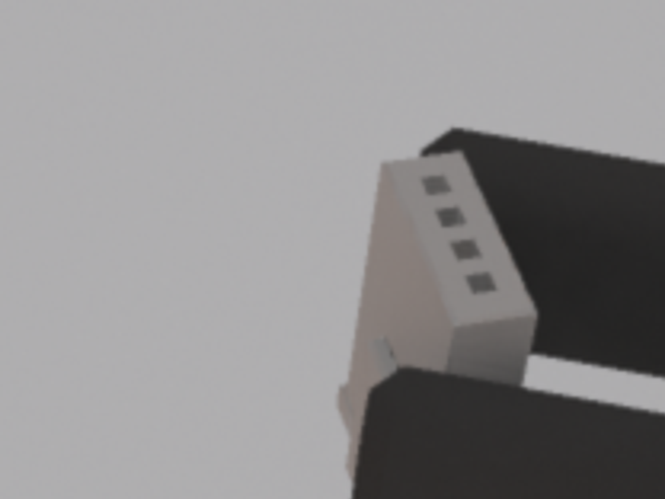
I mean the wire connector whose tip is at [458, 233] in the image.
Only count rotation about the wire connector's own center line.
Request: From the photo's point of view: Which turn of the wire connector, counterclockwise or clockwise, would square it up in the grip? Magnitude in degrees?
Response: 26 deg clockwise
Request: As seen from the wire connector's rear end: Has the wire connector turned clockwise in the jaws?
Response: yes
